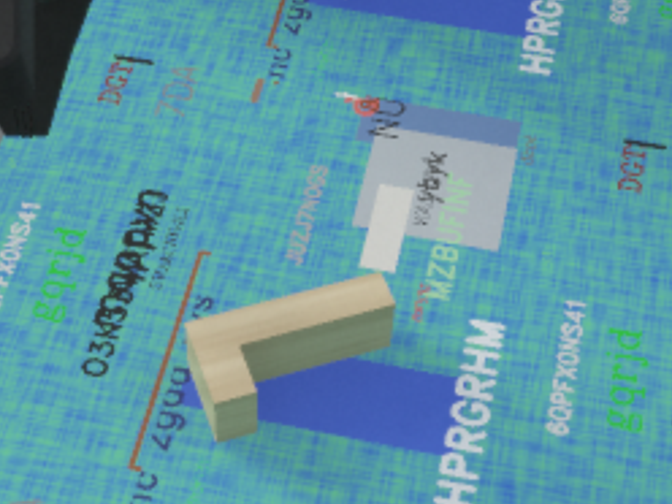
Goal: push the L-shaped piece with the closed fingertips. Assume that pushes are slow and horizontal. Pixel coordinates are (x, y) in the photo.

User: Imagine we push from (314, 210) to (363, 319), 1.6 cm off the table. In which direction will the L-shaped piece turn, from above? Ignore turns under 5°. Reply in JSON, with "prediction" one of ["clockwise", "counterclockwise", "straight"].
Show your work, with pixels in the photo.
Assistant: In the photo, it goes mostly down.
The center of mass is at (276, 347). Projected to the push's height, it's at (276, 341).
The push's line passes right of the center of mass.
Pushing down, right of the center of mass, turns it clockwise.
Answer: {"prediction": "clockwise"}
